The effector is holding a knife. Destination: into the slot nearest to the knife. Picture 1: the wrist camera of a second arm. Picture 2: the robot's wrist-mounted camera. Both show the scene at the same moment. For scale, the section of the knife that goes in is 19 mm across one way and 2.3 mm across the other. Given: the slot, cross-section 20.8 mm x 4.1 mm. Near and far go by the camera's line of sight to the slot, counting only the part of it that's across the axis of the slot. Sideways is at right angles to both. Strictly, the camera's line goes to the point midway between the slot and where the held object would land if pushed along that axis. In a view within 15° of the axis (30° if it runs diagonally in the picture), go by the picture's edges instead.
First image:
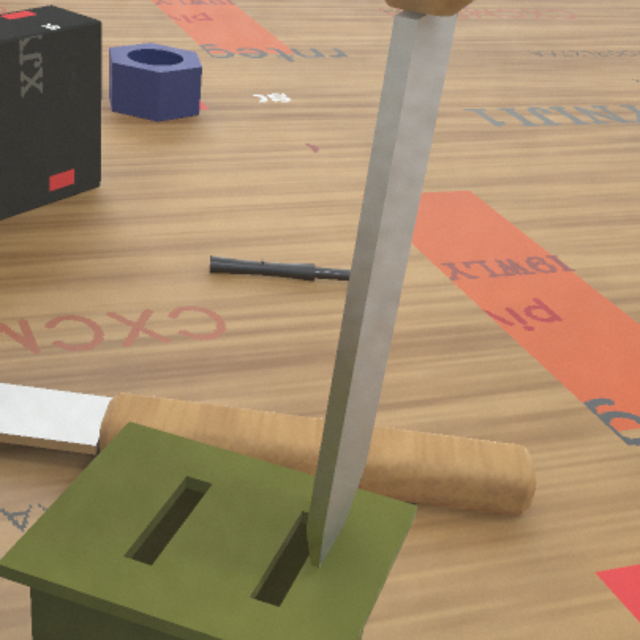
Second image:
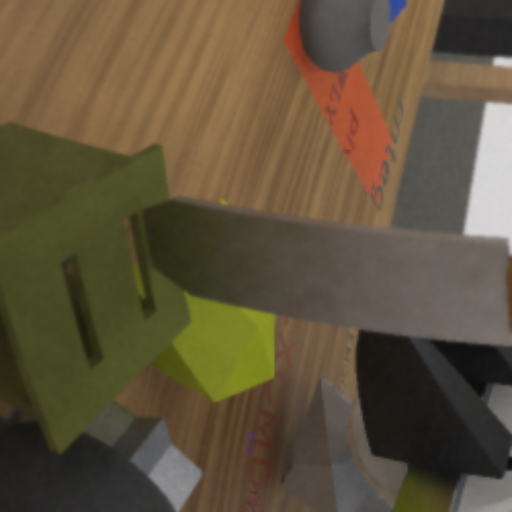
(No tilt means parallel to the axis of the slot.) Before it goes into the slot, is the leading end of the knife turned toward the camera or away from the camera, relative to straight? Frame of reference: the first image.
toward
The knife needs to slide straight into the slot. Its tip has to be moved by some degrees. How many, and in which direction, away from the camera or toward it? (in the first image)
2 degrees, away from the camera.
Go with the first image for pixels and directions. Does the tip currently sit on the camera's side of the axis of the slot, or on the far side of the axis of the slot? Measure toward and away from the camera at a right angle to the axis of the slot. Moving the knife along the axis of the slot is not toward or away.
far side
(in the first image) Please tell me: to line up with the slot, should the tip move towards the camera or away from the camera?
towards
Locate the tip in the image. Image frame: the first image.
x=328, y=543
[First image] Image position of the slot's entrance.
x=291, y=556
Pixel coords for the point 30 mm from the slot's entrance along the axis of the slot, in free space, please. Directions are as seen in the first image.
x=322, y=356
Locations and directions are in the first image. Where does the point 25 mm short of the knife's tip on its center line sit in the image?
x=359, y=378
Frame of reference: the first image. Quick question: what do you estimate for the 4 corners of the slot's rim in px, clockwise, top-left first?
x=302, y=510, x=329, y=519, x=279, y=607, x=249, y=597
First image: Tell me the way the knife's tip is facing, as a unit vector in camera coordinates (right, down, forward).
[-0.10, 0.79, 0.61]
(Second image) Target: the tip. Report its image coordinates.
x=148, y=238
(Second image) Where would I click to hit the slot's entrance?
x=140, y=267
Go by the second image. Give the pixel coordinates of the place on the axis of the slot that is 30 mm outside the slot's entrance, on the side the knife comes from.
x=286, y=306
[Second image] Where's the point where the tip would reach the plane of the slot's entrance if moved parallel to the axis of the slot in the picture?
x=147, y=237
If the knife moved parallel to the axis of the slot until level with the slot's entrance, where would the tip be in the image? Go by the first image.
x=328, y=546
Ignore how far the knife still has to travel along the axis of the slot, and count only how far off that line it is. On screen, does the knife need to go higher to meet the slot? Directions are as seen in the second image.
No
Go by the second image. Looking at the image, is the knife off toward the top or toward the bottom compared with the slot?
It's off toward the top of the image.
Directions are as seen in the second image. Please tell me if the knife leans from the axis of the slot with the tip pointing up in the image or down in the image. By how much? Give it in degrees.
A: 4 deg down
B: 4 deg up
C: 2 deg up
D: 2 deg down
D
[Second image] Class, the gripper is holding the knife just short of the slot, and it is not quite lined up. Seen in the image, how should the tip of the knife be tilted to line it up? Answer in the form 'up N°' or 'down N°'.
up 2°
